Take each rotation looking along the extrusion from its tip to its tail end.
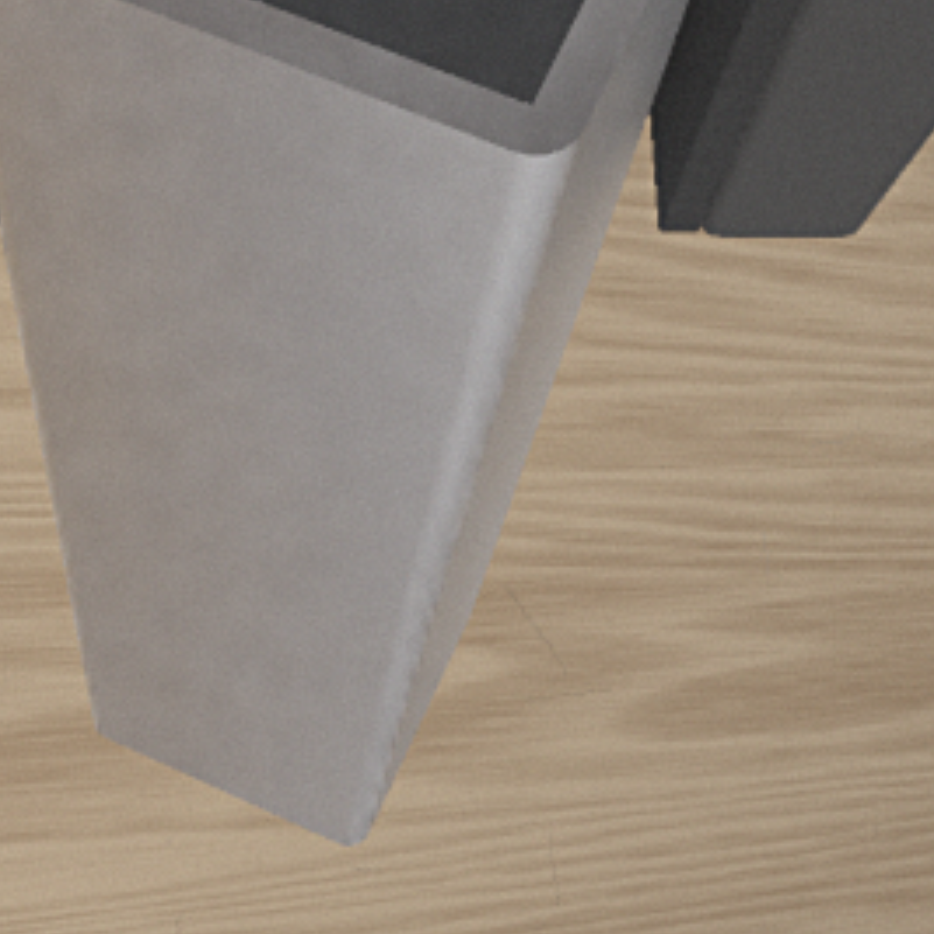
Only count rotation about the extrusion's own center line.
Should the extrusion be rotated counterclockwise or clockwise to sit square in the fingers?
clockwise
